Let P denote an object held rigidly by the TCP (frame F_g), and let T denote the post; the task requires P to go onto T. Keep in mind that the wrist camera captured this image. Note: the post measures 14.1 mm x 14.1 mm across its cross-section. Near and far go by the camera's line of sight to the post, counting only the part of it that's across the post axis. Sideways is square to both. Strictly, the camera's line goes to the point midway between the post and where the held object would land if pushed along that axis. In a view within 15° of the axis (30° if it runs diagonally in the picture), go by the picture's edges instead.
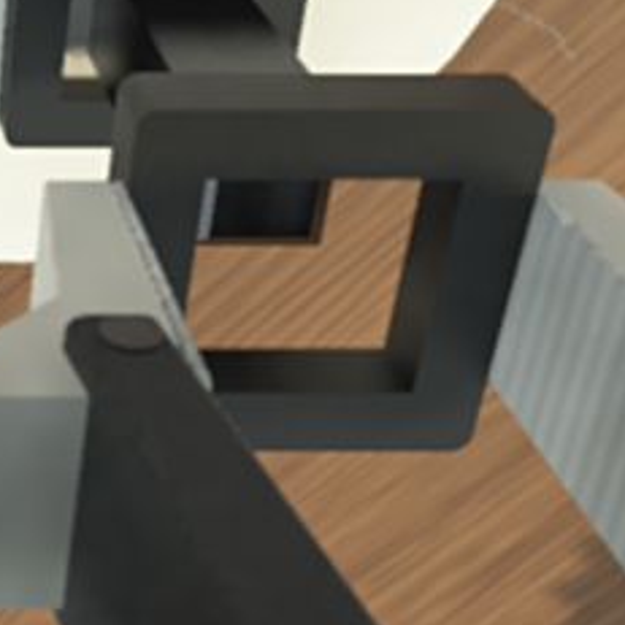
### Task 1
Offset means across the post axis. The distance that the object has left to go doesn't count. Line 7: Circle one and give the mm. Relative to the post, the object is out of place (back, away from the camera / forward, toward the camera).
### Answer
Back, away from the camera, 1.3 mm
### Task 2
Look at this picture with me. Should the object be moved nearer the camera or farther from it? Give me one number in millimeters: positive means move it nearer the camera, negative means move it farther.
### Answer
+1.3 mm
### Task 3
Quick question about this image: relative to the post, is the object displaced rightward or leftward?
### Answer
It's displaced leftward.
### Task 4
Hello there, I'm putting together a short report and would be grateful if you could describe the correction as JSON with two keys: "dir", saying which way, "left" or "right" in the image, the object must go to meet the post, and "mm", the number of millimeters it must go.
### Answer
{"dir": "right", "mm": 1.0}
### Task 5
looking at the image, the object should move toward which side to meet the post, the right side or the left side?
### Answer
the right side
